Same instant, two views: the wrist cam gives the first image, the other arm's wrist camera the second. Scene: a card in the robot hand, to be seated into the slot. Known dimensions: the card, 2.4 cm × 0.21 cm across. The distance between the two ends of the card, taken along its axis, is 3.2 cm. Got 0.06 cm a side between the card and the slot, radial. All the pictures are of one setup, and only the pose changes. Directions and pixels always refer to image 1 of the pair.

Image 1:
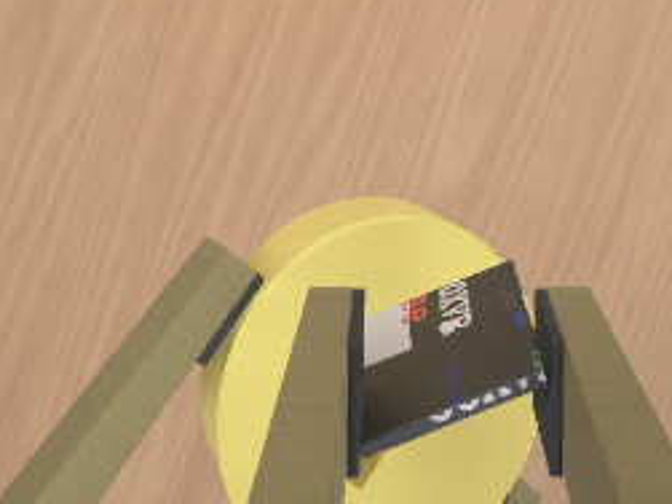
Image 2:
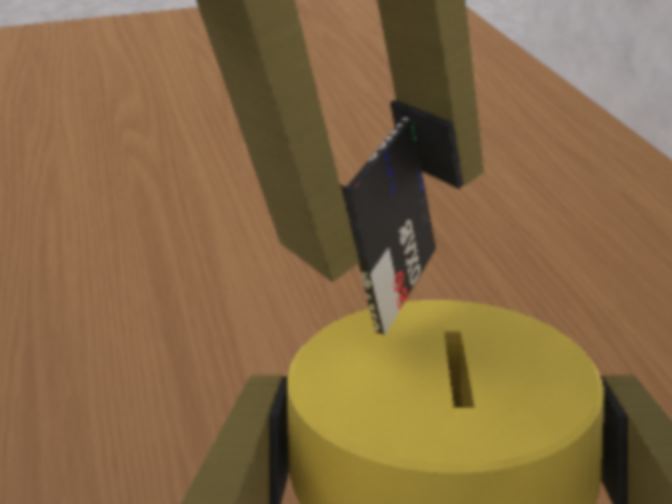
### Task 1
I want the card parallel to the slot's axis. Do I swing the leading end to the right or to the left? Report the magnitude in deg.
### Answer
left, 20°

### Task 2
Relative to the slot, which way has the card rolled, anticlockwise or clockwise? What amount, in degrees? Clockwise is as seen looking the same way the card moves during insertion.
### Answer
clockwise, 28°

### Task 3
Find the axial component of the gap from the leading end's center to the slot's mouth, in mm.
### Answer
6.8 mm

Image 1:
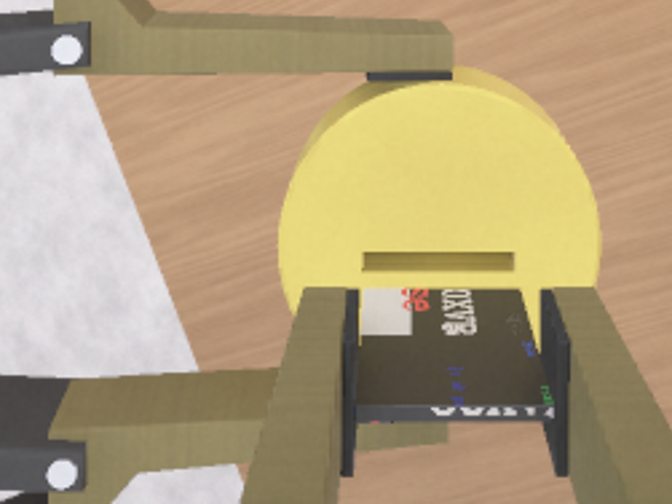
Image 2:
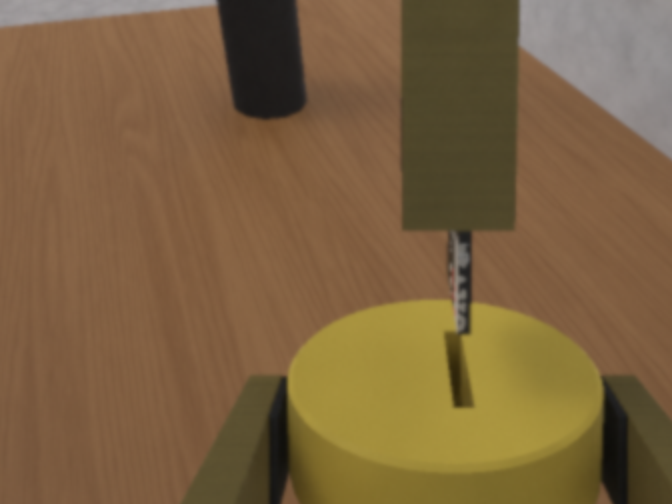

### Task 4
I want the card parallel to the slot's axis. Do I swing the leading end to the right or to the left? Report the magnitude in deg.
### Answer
0°

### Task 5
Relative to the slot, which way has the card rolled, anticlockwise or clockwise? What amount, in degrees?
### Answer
0°

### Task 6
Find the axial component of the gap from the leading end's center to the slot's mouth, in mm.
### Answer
11.5 mm

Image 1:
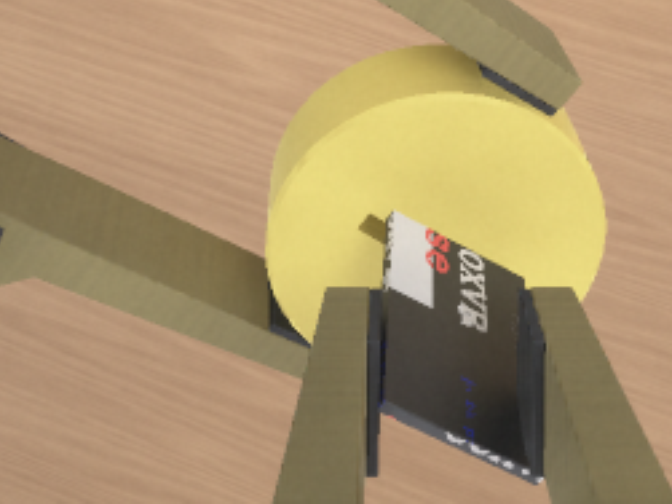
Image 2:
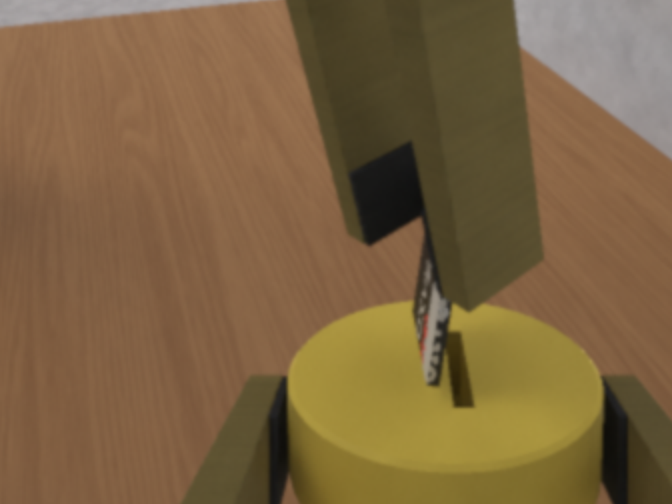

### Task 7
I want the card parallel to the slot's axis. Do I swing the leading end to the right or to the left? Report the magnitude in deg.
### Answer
left, 7°

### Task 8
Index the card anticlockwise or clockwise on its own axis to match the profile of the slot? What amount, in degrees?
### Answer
clockwise, 4°

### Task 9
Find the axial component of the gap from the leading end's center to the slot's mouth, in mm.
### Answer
3.2 mm

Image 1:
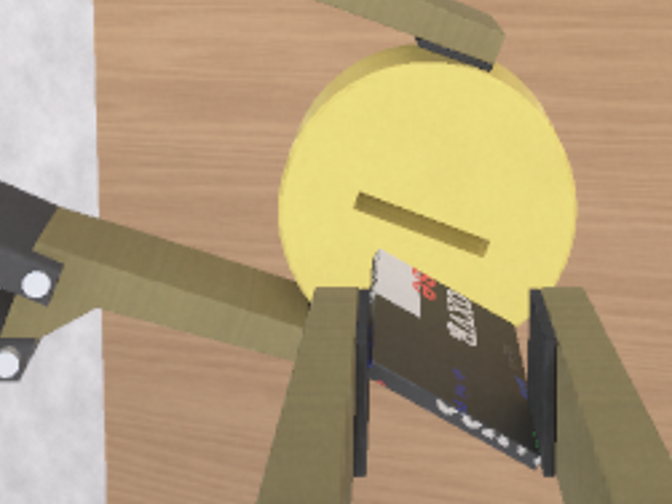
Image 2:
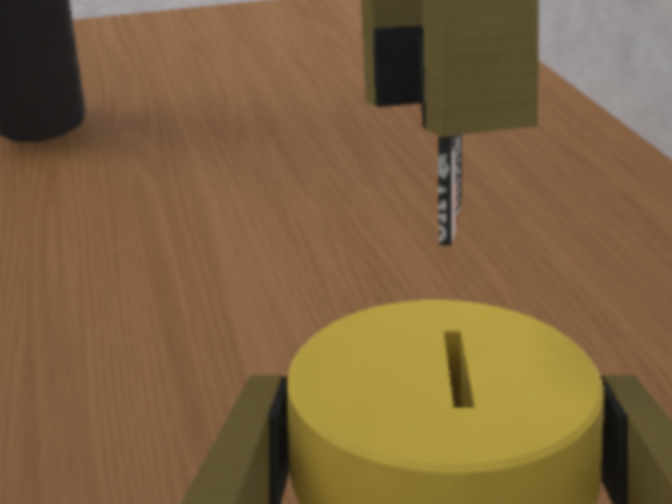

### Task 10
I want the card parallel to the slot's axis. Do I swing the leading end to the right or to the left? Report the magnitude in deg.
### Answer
0°

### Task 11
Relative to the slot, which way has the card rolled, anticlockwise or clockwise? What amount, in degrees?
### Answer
clockwise, 9°

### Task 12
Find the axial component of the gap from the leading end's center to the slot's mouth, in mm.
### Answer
24.9 mm
